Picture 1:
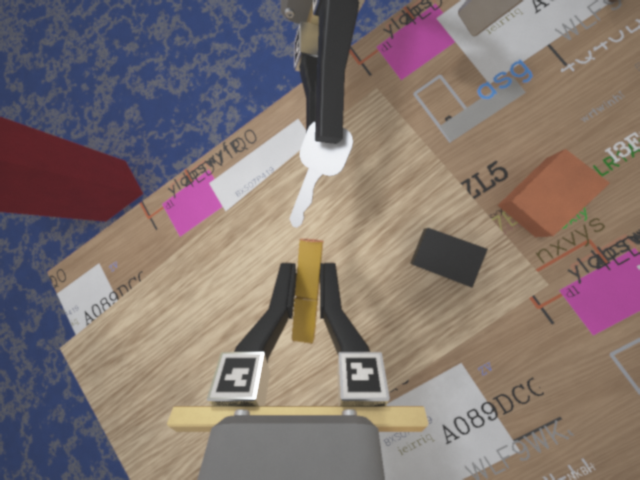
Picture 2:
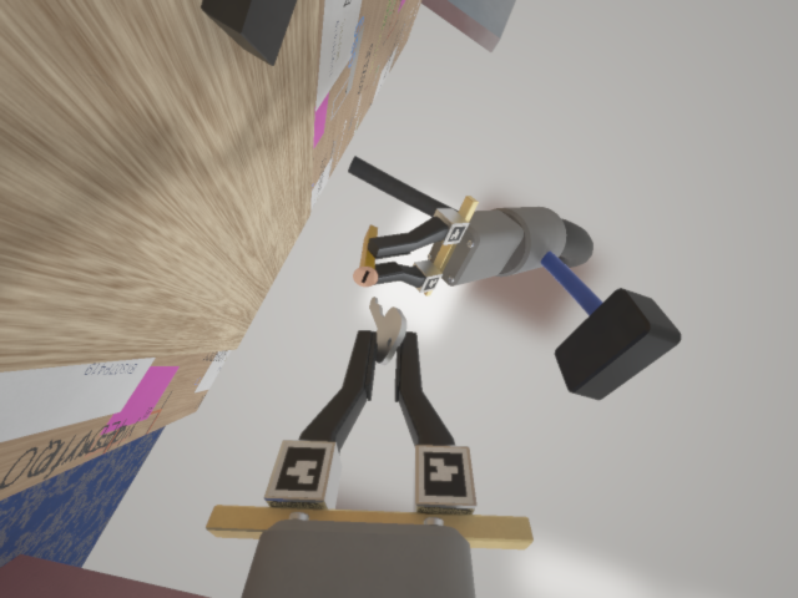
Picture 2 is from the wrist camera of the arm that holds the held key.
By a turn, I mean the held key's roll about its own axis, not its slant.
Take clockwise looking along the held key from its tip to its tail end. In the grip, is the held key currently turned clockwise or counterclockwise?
Counterclockwise
